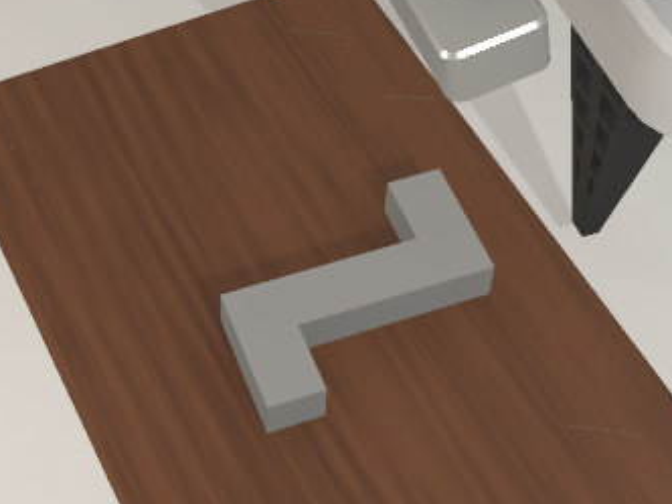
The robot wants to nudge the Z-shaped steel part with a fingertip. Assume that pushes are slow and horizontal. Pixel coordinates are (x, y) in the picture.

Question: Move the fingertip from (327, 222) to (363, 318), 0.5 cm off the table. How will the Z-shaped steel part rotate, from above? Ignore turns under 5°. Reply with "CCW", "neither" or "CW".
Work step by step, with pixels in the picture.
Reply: In the picture, it goes mostly down.
The center of mass is at (357, 294). Projected to the push's height, it's at (357, 300).
The push's line passes through the center of mass.
Pushing down, through the center of mass, slides it with almost no turn.
Answer: neither
